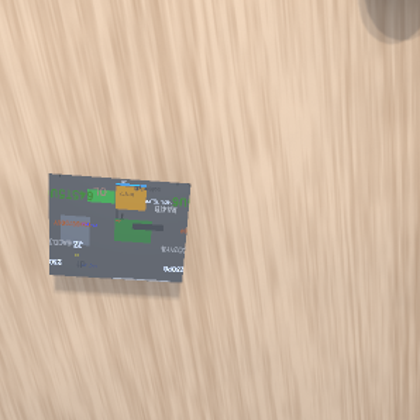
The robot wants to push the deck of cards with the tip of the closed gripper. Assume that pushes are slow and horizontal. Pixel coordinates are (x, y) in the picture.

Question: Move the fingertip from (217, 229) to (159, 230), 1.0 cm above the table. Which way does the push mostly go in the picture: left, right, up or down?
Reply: left

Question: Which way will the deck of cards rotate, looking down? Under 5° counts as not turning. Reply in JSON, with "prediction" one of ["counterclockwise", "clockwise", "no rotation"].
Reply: {"prediction": "no rotation"}
